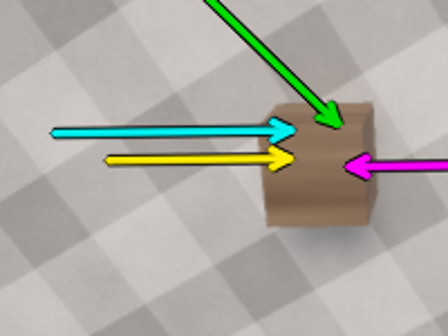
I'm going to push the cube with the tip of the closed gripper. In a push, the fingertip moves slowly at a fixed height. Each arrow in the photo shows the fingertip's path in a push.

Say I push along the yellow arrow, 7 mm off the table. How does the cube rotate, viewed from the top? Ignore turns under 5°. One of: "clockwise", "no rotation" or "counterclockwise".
no rotation
